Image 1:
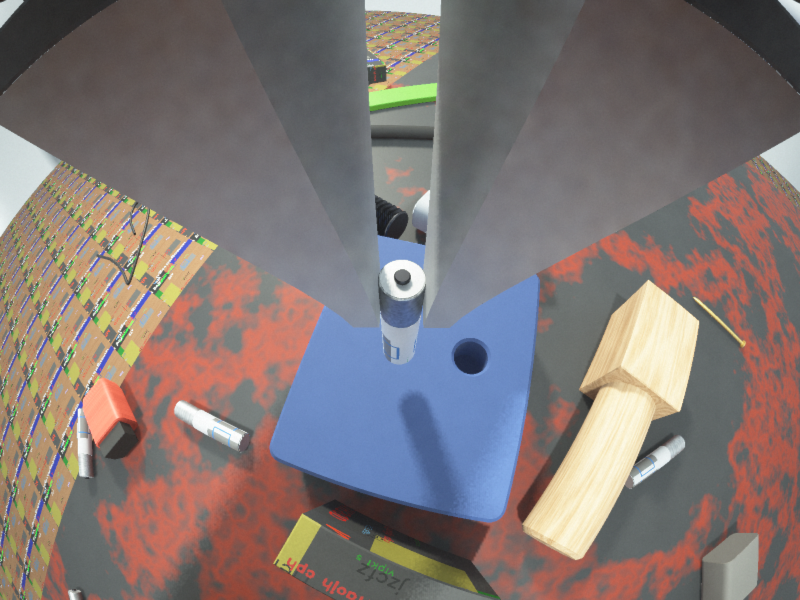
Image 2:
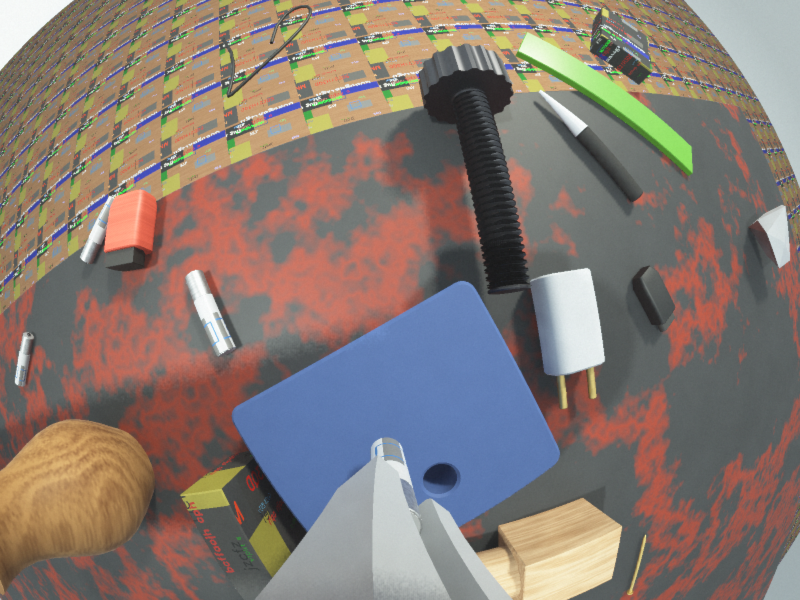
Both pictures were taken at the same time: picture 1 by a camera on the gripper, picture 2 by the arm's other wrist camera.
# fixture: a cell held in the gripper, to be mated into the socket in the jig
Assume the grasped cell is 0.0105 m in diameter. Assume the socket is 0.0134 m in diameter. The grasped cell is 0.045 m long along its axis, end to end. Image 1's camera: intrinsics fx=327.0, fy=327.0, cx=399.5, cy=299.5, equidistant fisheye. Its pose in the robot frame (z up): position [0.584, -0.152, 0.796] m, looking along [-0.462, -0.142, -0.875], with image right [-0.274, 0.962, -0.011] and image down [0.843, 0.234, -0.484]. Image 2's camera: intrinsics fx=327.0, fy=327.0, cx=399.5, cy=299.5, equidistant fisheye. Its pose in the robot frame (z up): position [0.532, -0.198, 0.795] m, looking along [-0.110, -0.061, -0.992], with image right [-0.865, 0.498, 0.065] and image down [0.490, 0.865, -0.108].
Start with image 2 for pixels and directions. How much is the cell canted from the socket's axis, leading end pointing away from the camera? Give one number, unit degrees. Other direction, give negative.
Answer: -1

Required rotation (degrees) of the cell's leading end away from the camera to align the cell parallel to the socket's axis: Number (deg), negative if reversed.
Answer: 1

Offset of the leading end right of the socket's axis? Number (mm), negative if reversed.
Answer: -15.3

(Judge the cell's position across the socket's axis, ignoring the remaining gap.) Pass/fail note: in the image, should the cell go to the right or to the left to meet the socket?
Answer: To the right

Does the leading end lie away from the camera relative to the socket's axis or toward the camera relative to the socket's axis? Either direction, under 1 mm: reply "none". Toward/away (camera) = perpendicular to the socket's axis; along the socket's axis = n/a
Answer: Toward

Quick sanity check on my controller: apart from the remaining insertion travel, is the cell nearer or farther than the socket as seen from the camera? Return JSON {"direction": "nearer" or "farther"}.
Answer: {"direction": "nearer"}
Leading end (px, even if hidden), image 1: [399, 349]
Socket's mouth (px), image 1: [471, 356]
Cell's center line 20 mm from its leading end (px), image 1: [400, 325]
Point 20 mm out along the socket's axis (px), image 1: [483, 336]
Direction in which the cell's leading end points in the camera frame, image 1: [-0.02, 0.48, 0.88]
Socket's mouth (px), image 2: [440, 480]
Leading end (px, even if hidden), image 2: [386, 451]
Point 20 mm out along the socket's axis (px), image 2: [451, 505]
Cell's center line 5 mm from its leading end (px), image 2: [387, 457]
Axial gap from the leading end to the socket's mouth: 13.2 mm
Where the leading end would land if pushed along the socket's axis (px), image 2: [385, 439]
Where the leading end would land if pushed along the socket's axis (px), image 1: [399, 362]
